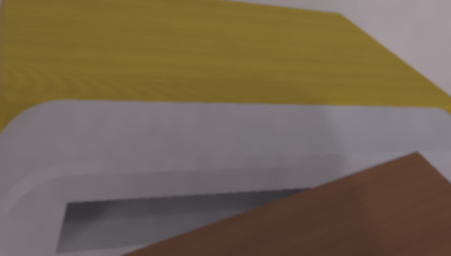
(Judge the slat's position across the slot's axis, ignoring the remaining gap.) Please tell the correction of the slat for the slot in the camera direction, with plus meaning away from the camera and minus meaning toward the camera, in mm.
+1.3 mm

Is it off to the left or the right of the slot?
right

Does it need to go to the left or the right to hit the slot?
left

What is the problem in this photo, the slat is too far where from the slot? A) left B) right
B

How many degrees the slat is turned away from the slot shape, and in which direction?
17° counterclockwise
